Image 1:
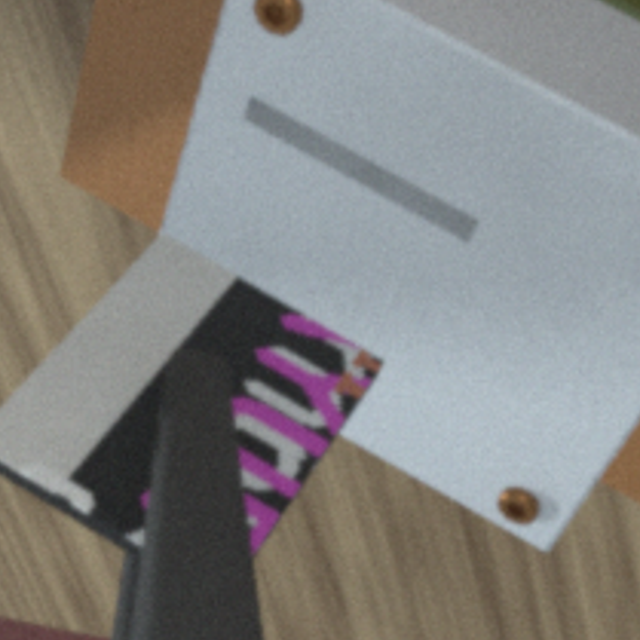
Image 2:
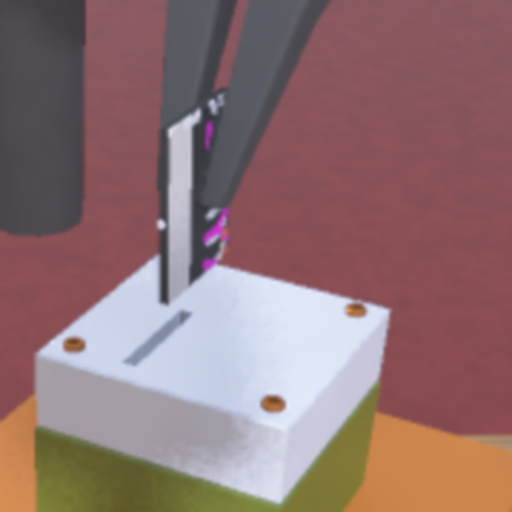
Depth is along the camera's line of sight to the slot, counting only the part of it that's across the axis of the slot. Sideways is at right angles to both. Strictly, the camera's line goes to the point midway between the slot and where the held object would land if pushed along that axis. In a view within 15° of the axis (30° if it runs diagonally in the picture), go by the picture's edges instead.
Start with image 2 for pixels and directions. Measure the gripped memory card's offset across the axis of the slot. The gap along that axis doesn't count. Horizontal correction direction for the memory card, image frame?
left

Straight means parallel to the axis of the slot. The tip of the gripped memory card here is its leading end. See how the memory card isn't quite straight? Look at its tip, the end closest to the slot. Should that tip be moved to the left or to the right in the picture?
Left

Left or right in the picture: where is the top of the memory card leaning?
Left

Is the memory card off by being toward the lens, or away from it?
Toward the lens, 3 mm.
